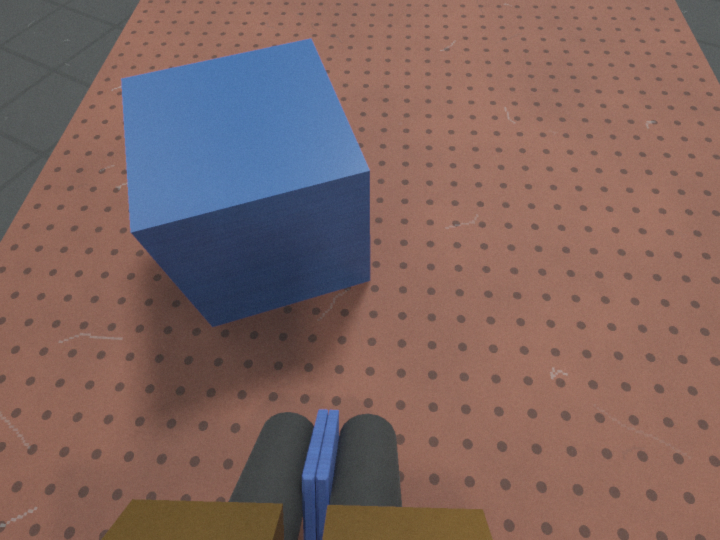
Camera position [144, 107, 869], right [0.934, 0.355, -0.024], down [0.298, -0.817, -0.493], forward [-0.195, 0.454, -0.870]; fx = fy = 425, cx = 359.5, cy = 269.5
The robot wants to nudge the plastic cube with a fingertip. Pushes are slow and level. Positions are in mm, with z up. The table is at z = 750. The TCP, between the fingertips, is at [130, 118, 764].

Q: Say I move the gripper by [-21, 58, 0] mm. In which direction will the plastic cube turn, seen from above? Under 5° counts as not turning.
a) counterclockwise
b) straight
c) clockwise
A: a

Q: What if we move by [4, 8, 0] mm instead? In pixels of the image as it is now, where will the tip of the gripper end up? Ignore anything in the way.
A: [359, 410]

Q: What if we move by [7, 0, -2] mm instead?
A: [357, 450]
